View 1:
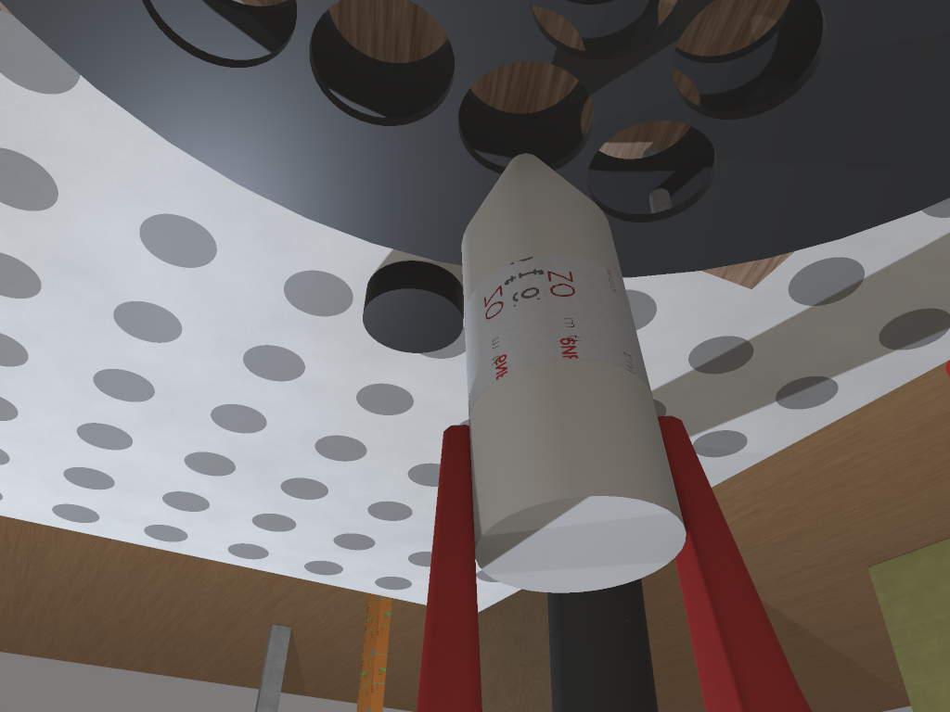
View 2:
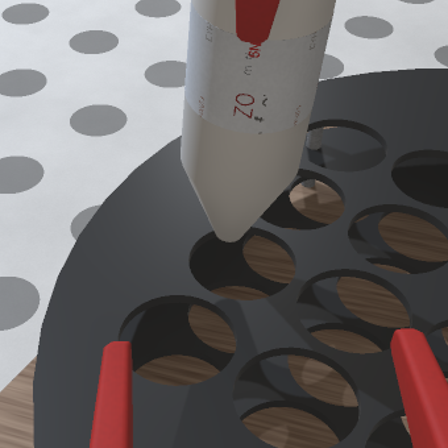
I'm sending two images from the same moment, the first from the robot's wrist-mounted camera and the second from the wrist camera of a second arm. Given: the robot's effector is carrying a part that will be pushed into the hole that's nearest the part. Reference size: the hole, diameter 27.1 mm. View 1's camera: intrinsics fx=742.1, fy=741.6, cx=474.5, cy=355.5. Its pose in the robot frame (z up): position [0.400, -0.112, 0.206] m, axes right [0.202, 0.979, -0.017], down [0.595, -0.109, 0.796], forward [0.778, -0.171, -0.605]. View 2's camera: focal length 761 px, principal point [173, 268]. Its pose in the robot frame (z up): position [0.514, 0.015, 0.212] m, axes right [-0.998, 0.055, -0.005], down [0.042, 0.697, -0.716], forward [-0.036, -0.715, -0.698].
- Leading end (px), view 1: [524, 167]
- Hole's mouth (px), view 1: [525, 123]
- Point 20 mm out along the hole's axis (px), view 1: [528, 189]
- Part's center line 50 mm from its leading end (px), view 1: [552, 361]
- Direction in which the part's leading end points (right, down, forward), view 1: [-0.04, -0.76, 0.65]
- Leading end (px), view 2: [228, 232]
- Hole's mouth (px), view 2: [242, 261]
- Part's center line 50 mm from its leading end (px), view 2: [254, 52]
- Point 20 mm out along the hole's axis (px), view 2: [247, 199]
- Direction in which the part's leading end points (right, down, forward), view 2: [-0.05, 0.67, 0.74]
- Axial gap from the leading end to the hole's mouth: 9.0 mm
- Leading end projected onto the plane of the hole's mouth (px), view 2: [227, 259]
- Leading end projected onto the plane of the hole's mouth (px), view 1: [523, 139]
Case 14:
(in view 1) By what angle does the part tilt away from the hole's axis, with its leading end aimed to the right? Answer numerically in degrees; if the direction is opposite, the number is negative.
-4
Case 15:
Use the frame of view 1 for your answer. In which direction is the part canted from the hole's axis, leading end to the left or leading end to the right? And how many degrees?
Left, 4 deg
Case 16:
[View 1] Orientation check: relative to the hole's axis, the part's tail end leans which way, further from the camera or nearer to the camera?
Nearer
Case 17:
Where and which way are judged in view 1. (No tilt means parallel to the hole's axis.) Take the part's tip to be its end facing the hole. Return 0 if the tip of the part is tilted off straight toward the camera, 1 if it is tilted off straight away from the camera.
1
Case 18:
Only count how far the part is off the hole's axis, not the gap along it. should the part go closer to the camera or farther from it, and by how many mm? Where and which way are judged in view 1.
closer to the camera, 3.8 mm
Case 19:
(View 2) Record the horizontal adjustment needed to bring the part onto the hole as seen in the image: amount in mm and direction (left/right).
3.9 mm right
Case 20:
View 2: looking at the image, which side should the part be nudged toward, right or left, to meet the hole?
right
